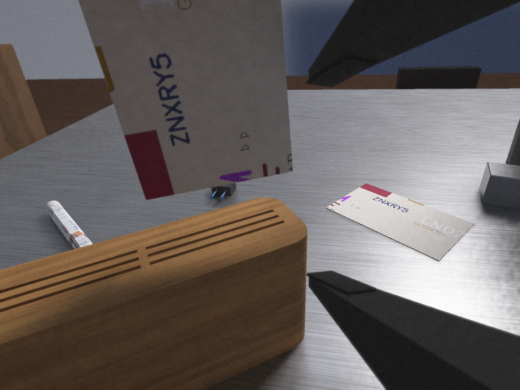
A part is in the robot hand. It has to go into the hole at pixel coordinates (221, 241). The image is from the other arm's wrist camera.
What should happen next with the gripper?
Tilt the part's rear end 4° right, pivoting on its lower end. Turn it 14° counterclockwise, as seen from its rear end. Move the part 2 mm left and 3 mm to the near side. Then guide it straight in.
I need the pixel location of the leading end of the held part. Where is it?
[221, 185]
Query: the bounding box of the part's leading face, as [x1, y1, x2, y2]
[150, 171, 289, 199]
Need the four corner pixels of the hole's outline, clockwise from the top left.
[151, 261], [281, 220], [283, 222], [151, 264]
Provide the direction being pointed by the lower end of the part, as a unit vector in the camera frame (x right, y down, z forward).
[0.11, 0.85, 0.51]
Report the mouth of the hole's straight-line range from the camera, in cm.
13.3 cm
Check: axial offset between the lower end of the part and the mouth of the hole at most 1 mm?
no
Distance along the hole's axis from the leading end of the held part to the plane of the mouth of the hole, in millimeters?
22 mm
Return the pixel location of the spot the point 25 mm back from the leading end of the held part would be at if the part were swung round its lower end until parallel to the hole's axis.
[213, 118]
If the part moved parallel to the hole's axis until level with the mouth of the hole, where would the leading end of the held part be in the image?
[227, 234]
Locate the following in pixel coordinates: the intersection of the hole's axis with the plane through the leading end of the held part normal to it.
[215, 190]
